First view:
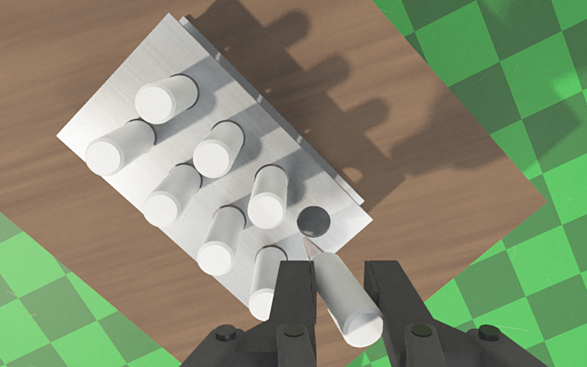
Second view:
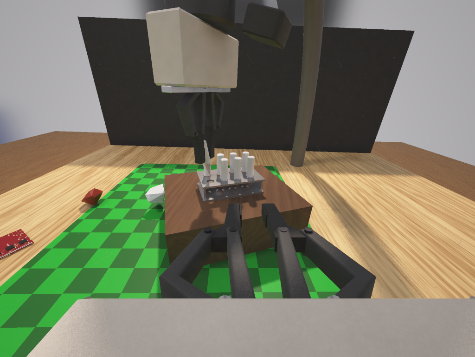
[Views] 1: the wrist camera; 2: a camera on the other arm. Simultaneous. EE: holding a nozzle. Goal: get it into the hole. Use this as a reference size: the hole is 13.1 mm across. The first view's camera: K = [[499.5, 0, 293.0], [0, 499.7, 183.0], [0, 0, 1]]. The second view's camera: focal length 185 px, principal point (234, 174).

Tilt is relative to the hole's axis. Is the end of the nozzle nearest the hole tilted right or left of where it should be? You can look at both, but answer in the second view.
right
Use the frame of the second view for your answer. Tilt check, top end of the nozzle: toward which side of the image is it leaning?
Left
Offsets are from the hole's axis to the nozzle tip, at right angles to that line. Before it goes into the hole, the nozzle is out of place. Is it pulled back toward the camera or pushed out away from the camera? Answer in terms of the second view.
Pushed out
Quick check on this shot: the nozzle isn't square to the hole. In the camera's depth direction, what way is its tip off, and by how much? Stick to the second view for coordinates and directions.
Away from the camera, 11°
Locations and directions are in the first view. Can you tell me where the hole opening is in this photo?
(313, 221)
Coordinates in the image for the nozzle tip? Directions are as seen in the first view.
(304, 238)
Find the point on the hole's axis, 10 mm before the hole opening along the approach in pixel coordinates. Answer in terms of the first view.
(314, 231)
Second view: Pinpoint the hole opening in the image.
(210, 181)
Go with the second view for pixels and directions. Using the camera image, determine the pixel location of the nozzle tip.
(209, 174)
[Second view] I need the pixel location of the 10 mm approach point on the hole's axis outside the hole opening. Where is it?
(210, 175)
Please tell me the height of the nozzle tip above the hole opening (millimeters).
9.1
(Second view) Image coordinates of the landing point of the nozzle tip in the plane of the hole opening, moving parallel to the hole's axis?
(209, 180)
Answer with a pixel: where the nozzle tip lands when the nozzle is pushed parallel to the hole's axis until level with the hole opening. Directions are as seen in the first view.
(304, 229)
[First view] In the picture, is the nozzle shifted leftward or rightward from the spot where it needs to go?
It's shifted leftward.
